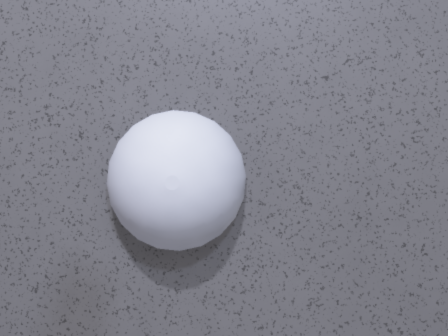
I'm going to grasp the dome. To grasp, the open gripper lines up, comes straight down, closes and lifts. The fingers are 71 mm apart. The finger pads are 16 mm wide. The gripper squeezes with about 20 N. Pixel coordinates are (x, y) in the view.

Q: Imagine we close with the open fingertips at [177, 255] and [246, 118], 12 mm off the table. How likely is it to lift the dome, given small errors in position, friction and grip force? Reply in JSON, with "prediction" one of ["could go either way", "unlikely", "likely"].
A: {"prediction": "could go either way"}
